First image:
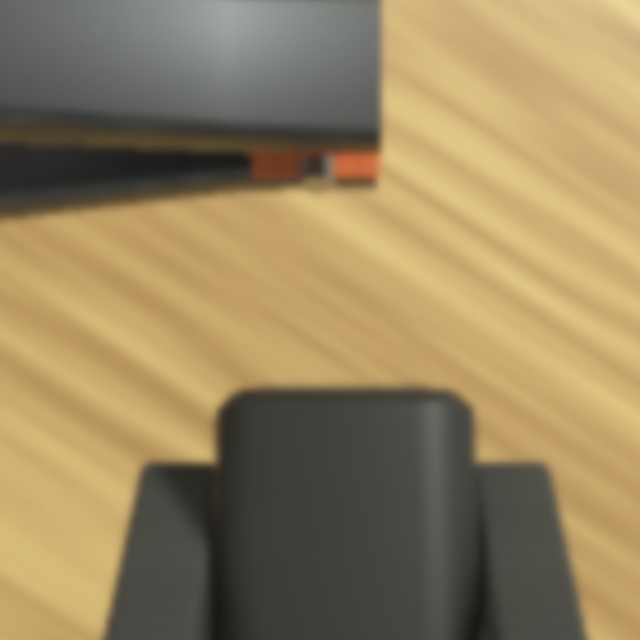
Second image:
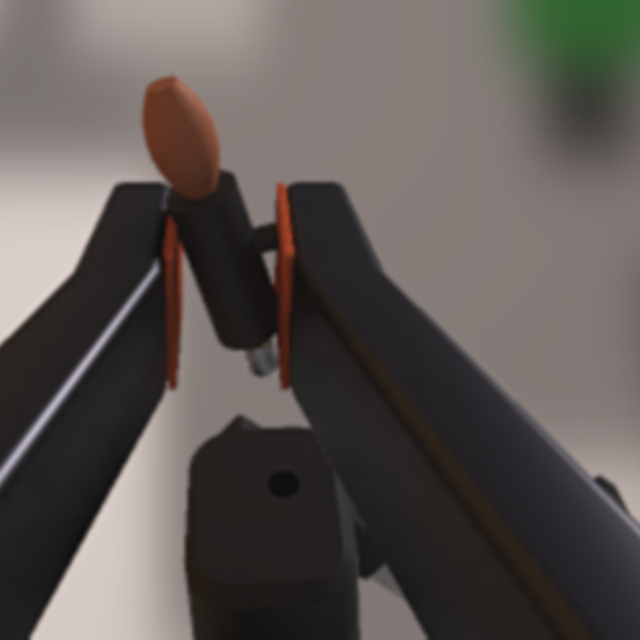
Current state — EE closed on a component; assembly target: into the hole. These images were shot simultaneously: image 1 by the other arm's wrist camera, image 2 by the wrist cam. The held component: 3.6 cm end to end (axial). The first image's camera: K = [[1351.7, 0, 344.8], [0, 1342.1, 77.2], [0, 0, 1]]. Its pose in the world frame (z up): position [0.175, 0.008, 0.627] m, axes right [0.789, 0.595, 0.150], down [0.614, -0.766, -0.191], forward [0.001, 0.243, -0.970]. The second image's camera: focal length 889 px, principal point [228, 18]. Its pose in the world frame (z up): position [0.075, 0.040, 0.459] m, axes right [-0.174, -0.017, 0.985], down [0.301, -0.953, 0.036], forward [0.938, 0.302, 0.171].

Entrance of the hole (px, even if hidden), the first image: [364, 395]
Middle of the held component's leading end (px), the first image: [316, 186]
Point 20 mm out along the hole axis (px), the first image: [363, 207]
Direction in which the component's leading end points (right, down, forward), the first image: [-0.01, 0.83, -0.56]
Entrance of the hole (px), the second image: [283, 483]
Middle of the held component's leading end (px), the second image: [265, 365]
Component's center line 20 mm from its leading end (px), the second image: [210, 217]
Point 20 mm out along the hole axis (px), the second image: [274, 354]
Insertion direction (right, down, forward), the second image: [0.07, 0.94, 0.32]
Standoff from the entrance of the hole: 23 mm
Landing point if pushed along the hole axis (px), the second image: [276, 518]
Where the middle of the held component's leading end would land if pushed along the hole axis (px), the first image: [314, 396]
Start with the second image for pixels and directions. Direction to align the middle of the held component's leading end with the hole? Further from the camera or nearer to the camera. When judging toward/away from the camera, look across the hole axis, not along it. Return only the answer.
Further
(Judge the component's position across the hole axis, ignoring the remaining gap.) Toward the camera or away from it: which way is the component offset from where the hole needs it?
Toward
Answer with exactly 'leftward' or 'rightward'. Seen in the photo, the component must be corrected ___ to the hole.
rightward
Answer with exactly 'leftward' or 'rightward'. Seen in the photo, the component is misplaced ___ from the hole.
leftward
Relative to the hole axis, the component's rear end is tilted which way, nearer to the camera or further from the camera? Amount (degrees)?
Further, 1 degree
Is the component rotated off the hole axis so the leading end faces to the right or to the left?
Right
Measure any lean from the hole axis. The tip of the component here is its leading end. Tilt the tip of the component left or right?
Left
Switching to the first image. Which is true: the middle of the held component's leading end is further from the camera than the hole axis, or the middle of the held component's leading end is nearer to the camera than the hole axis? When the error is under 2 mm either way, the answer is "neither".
neither
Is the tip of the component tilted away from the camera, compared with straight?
No
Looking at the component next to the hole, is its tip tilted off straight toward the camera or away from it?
Its tip is tilted off toward the camera.
